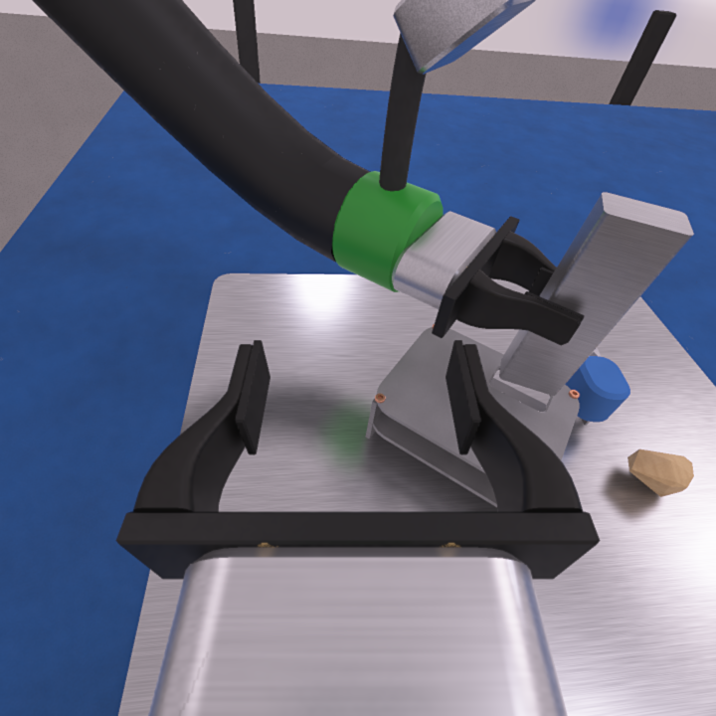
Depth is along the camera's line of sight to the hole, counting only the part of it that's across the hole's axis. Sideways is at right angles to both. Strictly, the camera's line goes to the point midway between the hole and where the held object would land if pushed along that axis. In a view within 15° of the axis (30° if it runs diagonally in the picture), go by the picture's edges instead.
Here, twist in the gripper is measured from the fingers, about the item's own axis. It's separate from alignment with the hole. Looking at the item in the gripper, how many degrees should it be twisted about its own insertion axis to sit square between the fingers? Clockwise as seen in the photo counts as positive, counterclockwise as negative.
16°
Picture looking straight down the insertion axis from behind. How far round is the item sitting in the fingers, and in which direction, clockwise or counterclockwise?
16° counterclockwise
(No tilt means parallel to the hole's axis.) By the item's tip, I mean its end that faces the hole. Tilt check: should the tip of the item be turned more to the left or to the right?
right
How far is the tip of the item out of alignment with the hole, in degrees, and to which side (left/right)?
3 degrees, left
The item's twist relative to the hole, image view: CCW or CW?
CCW
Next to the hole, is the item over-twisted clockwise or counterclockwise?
counterclockwise
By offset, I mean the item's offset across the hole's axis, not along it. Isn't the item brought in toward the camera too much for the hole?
Yes
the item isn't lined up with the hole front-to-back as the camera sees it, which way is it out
forward, toward the camera
